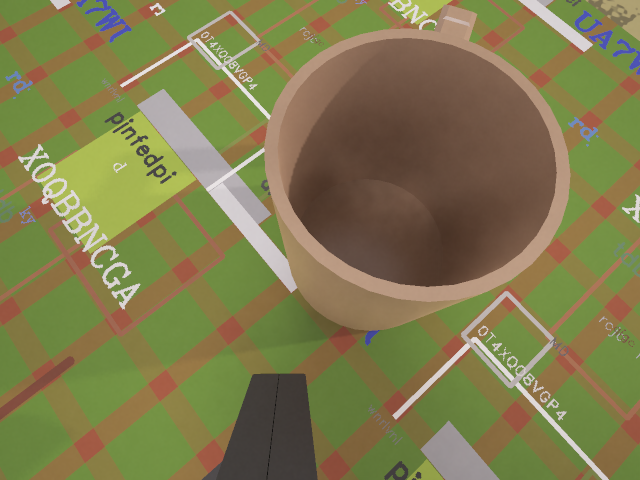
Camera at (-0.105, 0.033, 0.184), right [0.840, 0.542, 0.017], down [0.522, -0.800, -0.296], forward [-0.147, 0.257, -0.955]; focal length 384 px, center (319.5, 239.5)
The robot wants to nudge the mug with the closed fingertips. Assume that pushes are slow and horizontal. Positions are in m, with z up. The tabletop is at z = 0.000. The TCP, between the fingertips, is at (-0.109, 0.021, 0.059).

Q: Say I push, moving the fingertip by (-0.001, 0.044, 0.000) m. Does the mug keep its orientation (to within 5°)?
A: Yes.
